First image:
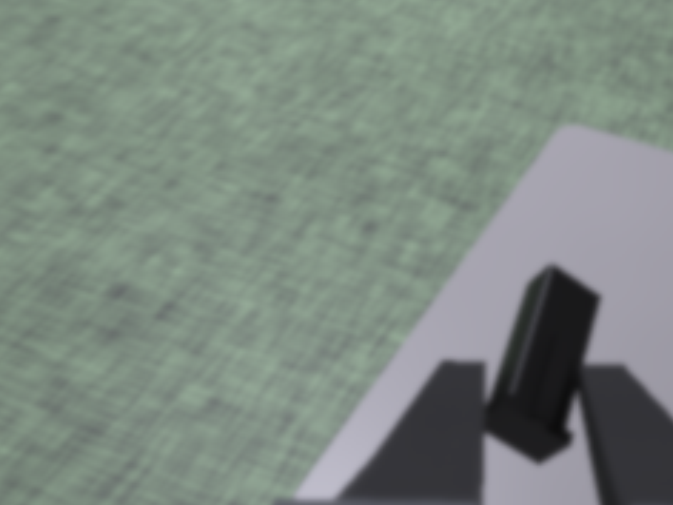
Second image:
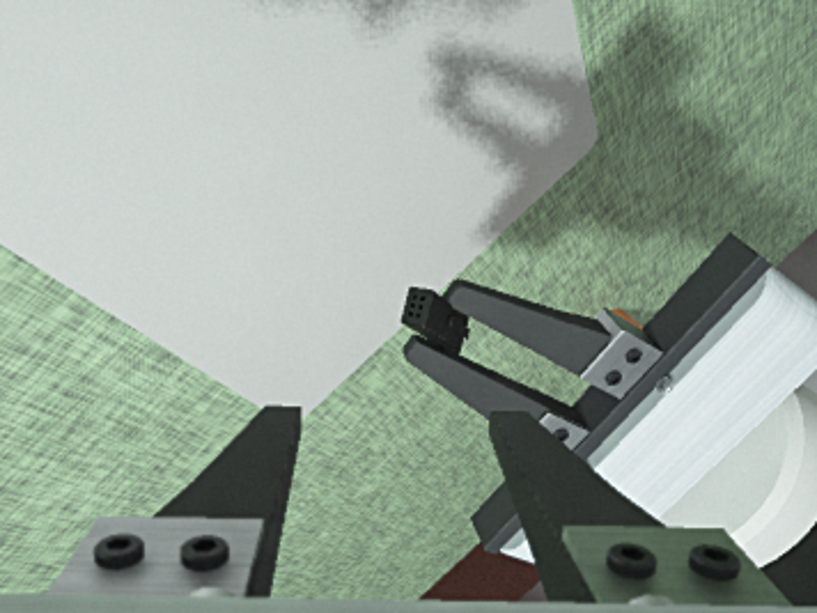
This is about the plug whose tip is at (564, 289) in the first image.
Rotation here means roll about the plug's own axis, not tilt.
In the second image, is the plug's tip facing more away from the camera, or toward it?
Toward
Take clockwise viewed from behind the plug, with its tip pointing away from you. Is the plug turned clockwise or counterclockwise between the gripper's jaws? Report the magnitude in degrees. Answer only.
Clockwise, 32°
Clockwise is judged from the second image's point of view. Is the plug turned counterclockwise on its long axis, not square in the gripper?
Yes
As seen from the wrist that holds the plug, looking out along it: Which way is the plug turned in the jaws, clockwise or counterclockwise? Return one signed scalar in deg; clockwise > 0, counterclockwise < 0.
32
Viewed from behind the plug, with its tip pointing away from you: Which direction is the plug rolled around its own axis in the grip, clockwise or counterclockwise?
Clockwise
